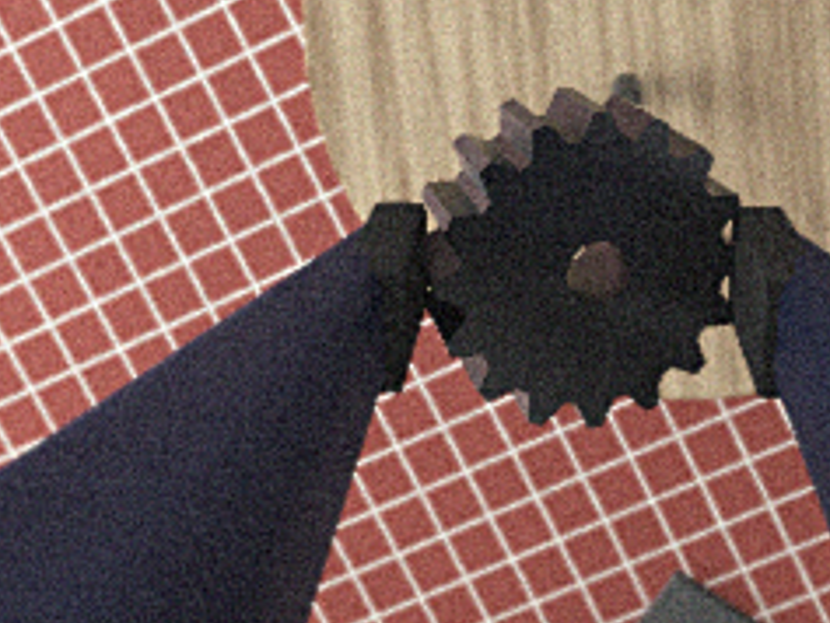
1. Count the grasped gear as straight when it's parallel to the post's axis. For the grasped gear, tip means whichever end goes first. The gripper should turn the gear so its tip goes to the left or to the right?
So the tip goes to the right.
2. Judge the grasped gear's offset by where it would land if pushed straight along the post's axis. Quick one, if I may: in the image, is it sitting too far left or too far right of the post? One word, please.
left
